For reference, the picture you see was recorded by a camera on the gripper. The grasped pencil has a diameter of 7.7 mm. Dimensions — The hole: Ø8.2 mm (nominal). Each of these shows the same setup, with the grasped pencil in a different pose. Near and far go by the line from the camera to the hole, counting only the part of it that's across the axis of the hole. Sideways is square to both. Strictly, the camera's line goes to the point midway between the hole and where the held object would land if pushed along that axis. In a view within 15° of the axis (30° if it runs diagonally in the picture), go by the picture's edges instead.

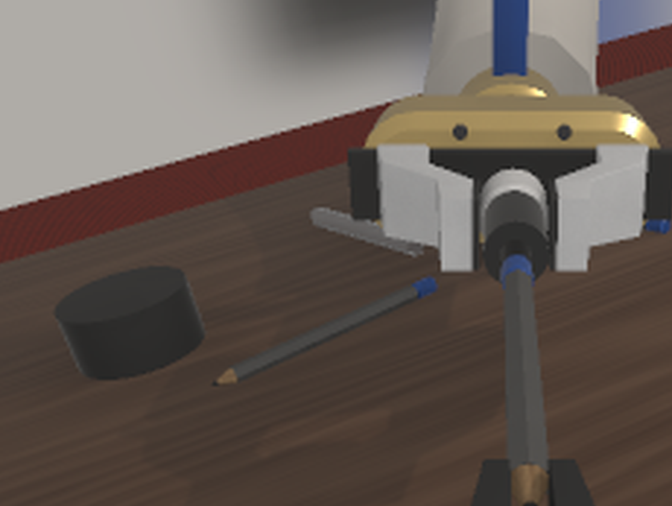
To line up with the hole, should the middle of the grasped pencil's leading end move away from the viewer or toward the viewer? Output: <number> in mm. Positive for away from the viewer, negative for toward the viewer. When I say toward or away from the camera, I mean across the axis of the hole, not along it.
0.0
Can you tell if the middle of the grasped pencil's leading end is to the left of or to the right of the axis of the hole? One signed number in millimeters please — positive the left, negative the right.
0.0
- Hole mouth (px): (515, 254)
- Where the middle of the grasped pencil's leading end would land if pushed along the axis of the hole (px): (515, 254)

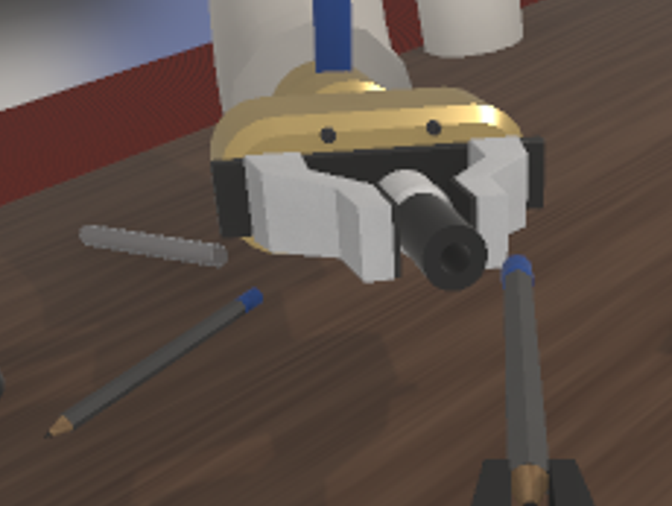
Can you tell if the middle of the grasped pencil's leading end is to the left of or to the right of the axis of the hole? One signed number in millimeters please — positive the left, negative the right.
-13.2
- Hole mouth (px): (455, 258)
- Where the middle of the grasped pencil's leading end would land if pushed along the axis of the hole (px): (503, 256)

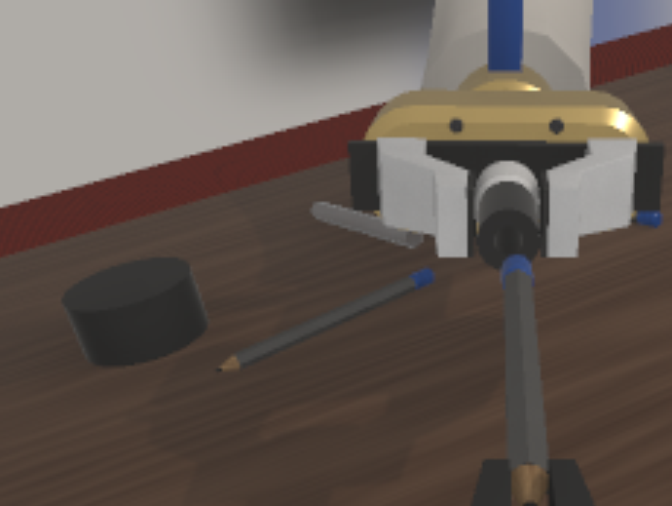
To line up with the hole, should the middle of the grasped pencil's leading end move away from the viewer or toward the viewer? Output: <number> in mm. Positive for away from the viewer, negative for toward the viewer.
0.6
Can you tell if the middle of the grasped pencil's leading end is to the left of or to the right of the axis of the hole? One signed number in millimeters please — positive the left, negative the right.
-1.9
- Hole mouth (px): (508, 241)
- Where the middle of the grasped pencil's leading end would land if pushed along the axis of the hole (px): (515, 238)

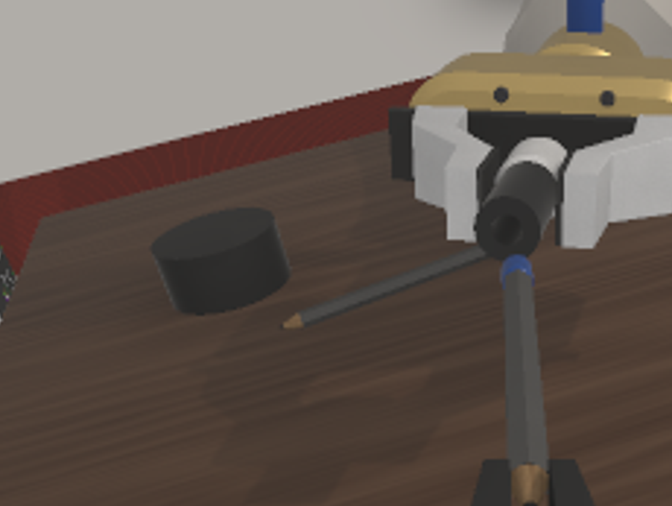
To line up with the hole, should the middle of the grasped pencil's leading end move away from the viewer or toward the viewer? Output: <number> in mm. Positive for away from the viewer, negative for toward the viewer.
-3.9
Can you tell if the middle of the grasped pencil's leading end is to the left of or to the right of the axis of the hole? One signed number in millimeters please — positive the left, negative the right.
-6.7
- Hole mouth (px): (507, 230)
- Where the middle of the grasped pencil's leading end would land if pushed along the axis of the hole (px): (523, 254)

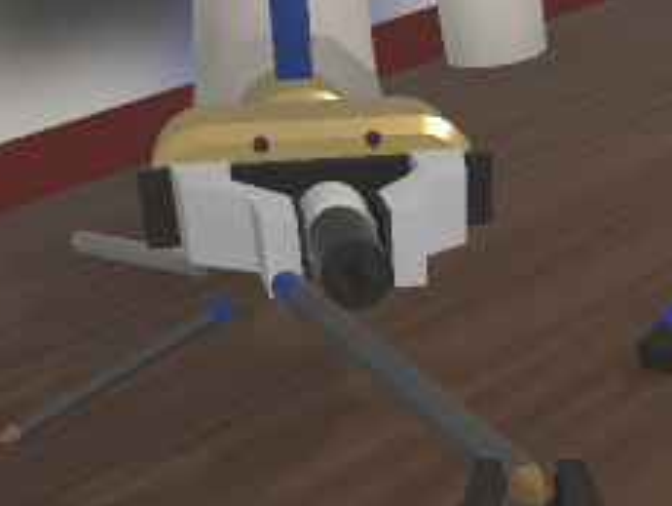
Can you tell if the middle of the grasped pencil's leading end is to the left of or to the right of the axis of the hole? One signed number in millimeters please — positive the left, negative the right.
17.1
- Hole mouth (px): (356, 275)
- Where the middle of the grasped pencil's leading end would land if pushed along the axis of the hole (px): (284, 282)

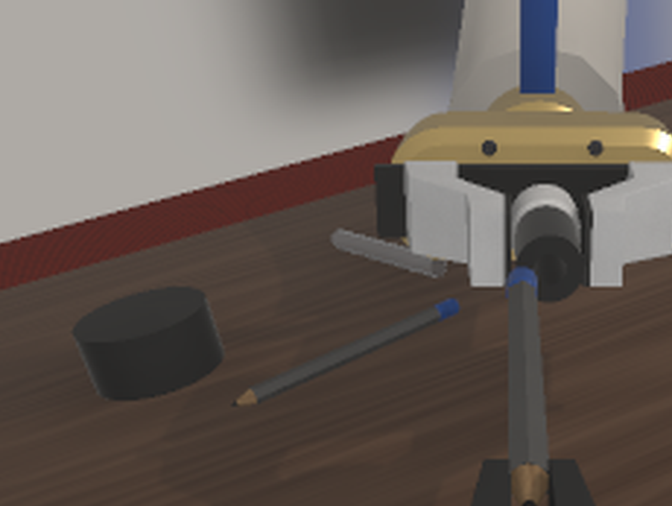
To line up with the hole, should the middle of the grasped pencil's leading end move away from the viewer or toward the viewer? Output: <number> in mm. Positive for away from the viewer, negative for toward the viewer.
-1.8
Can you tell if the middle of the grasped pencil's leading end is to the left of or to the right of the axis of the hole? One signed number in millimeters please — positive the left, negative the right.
7.3
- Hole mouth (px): (549, 269)
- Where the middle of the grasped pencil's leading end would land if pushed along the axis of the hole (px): (521, 278)

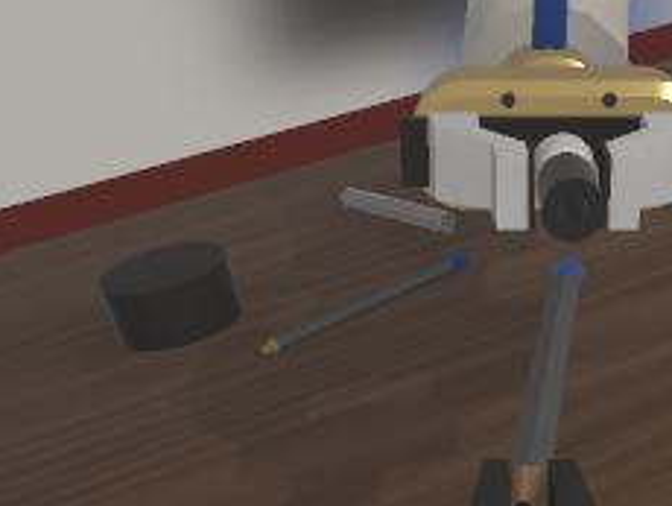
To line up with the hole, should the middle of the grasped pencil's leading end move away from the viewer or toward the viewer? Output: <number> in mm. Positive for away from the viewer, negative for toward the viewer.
-7.0
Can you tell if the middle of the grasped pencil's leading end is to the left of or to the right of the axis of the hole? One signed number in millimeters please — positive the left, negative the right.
4.8
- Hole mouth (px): (573, 210)
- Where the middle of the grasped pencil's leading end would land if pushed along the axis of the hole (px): (561, 239)

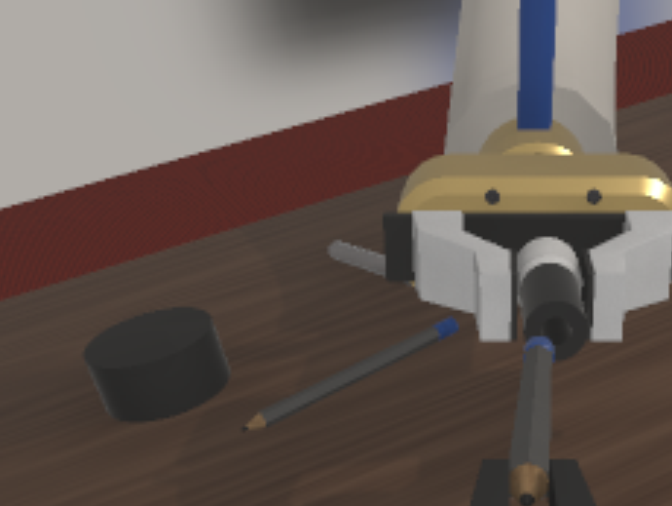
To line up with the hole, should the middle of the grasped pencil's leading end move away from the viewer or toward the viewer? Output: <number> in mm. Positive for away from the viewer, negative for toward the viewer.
0.8
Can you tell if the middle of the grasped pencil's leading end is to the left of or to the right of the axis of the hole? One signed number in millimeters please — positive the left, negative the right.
5.1
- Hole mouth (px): (555, 331)
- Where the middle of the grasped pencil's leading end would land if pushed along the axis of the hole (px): (537, 331)
